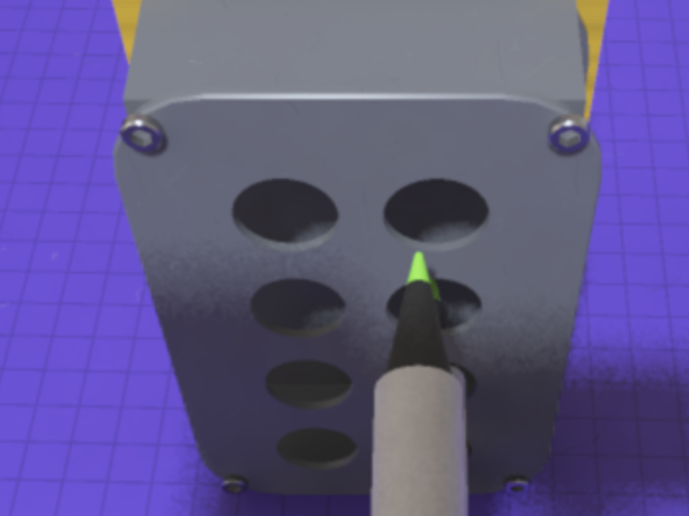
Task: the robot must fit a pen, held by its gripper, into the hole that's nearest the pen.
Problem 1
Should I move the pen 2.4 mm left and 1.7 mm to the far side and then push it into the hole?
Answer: Not yet. That move goes the wrong way. Shift the pen 2.4 mm right and 1.7 mm to the far side. Then guide it straight in.

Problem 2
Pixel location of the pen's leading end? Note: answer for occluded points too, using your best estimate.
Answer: (418, 255)

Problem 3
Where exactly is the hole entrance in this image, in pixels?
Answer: (436, 216)

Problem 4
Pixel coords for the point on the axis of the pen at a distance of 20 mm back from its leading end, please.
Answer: (418, 378)

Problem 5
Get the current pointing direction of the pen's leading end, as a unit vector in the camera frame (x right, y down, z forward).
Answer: [0.00, -0.85, 0.53]

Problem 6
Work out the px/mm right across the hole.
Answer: 7.2

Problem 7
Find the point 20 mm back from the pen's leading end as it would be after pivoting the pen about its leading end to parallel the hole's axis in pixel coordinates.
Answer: (418, 378)

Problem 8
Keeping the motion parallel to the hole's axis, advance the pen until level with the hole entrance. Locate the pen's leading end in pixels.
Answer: (418, 207)
